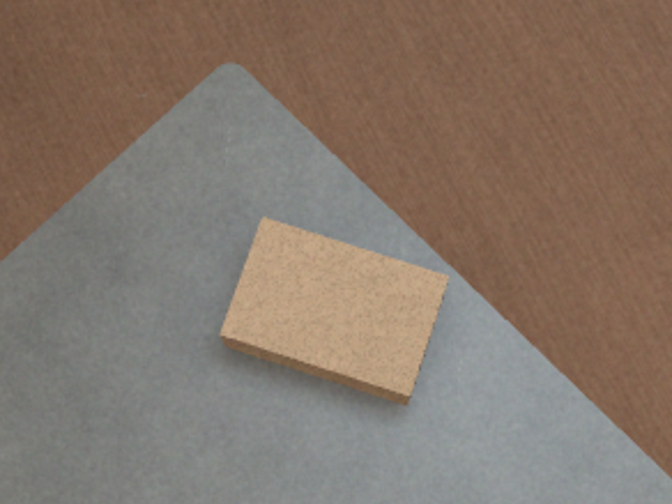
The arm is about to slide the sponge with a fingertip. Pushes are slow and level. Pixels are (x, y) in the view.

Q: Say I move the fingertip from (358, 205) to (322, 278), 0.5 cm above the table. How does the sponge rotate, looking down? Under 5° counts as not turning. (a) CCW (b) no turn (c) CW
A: a
